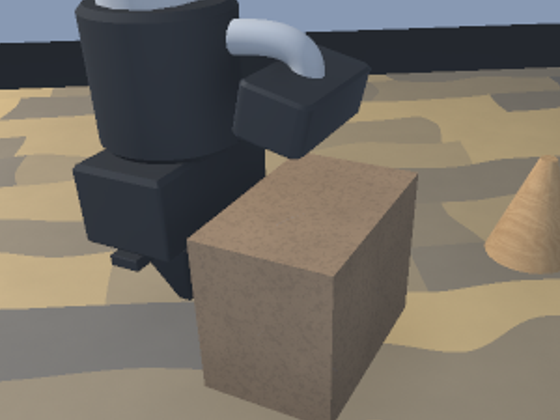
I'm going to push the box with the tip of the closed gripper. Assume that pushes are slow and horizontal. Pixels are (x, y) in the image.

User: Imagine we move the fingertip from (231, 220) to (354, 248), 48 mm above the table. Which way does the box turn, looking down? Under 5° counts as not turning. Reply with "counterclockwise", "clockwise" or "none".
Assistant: clockwise
